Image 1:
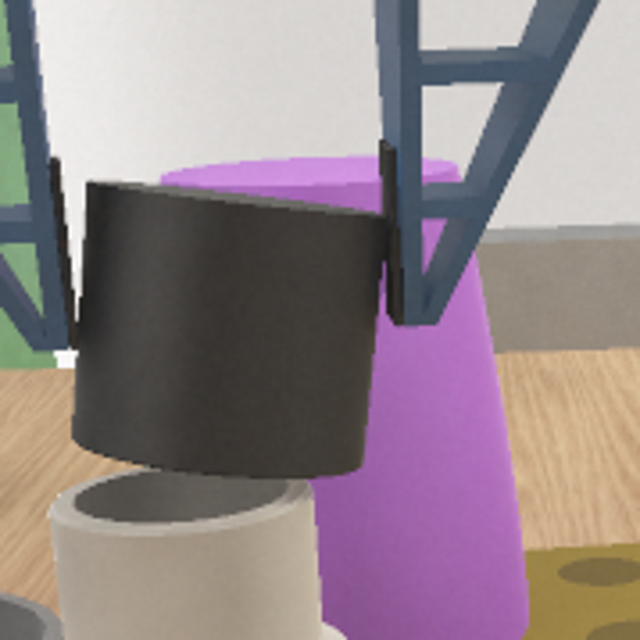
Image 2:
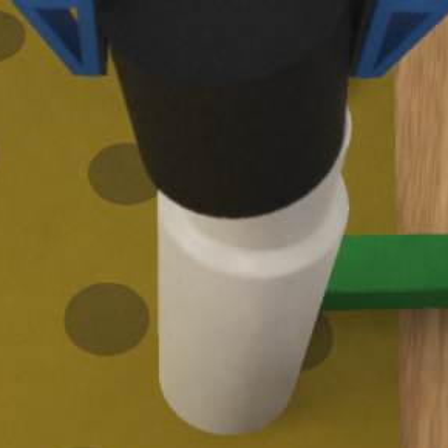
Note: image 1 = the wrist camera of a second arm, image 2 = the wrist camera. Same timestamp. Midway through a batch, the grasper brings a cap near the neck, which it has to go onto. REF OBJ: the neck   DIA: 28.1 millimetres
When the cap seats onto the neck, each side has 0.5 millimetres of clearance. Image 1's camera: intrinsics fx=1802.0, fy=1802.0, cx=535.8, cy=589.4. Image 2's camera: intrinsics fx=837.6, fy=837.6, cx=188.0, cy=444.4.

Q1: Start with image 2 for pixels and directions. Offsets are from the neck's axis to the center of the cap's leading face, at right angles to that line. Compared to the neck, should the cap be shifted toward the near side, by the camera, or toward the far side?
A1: Toward the far side, 6.7 mm.
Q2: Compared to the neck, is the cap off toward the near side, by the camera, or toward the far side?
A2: Toward the near side, 6.7 mm.
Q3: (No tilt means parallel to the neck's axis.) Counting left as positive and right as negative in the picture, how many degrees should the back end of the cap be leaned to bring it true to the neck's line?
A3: -9°
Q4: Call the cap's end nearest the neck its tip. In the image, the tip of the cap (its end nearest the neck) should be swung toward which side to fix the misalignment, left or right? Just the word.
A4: left
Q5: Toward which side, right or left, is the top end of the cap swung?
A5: left
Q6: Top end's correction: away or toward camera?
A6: away
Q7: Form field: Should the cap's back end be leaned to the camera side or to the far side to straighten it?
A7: The back end should be leaned 5° to the far side.
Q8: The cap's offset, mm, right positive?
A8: -3.6 mm
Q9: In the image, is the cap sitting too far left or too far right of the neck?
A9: Left
